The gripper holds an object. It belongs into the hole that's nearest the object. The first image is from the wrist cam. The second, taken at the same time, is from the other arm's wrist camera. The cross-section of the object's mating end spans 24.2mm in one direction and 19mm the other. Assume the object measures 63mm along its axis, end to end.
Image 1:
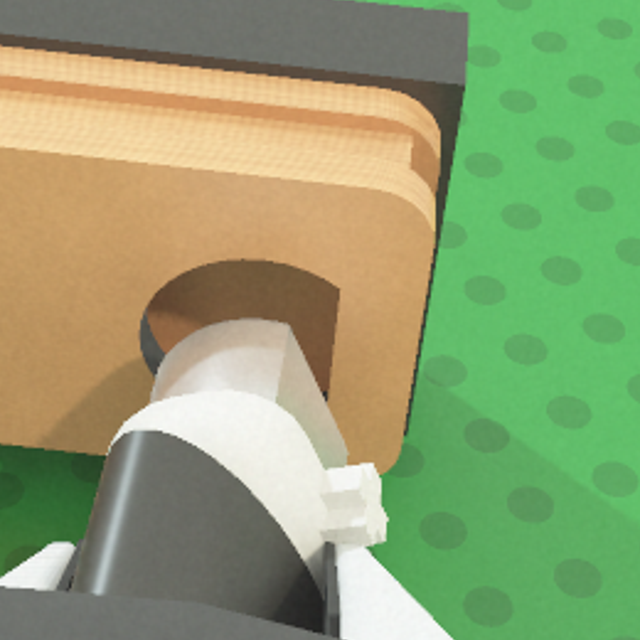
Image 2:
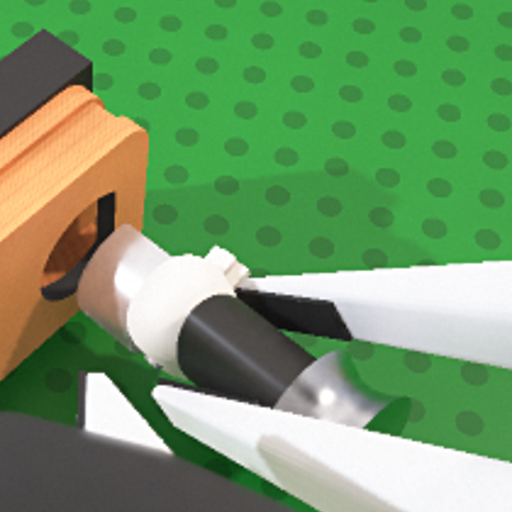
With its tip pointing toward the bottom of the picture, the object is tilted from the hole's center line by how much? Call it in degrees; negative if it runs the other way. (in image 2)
-1

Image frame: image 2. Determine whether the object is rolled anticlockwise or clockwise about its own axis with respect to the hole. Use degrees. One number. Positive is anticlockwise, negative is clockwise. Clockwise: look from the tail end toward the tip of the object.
24

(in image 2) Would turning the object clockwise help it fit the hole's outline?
Yes.

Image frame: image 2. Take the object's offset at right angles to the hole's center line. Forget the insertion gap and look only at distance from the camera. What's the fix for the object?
Move it toward the camera.

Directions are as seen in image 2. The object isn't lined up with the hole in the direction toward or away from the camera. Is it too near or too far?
Too far

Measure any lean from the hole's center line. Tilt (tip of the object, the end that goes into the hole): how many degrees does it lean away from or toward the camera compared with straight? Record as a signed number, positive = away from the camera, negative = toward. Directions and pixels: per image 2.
2°

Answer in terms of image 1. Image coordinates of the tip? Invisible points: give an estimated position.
(263, 394)

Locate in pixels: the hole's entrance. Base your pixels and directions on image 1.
(258, 348)

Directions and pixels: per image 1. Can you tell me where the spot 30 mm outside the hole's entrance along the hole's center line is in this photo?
(226, 554)

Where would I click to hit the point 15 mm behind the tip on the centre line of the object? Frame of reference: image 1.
(243, 494)

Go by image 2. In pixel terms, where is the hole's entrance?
(86, 247)

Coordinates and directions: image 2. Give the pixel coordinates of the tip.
(116, 262)

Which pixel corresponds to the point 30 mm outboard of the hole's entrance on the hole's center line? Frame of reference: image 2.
(197, 332)

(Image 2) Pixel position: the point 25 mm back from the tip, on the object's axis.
(207, 335)

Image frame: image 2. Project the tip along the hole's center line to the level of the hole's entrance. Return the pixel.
(91, 243)

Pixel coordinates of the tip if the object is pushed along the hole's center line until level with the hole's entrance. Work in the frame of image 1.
(269, 350)
